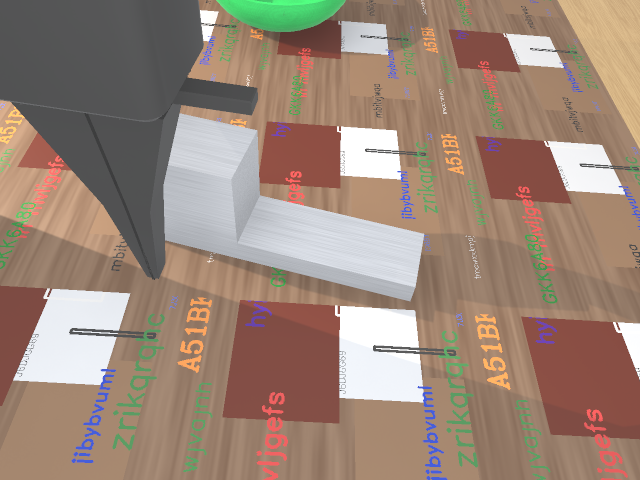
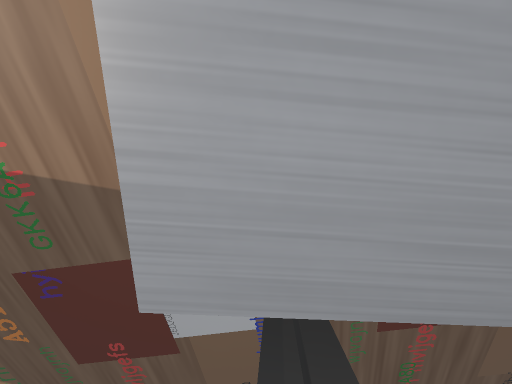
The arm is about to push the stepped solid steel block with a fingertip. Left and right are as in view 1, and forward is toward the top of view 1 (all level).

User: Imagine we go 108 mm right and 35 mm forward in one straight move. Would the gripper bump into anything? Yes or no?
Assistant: Yes
